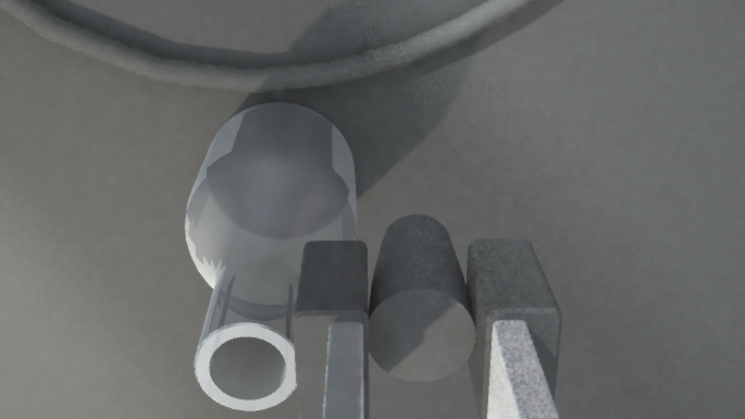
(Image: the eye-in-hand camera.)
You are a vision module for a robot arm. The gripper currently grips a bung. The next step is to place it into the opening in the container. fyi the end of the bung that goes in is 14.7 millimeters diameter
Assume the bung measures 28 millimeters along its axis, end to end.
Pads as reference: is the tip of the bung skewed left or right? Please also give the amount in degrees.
Right, 2°
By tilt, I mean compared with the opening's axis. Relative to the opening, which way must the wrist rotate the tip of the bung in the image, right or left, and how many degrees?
Left, 4 degrees
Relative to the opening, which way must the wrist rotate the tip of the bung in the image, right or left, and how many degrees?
Left, 4 degrees
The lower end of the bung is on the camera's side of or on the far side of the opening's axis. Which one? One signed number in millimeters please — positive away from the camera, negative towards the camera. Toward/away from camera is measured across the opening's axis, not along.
-30.6
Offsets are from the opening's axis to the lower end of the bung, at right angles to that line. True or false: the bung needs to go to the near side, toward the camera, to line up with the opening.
False
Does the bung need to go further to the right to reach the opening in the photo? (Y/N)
N
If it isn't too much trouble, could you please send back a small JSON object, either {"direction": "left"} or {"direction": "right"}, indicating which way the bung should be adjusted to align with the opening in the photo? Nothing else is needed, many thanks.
{"direction": "left"}
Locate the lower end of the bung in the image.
(416, 245)
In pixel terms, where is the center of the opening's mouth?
(247, 369)
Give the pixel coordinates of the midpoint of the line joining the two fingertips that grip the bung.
(416, 295)
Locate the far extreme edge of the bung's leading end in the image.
(414, 275)
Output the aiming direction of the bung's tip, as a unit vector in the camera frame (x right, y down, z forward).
[0.04, -0.40, 0.92]
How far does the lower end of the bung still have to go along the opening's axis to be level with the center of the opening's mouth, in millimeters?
6.0 mm
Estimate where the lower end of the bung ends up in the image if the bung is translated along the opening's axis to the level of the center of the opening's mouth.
(413, 229)
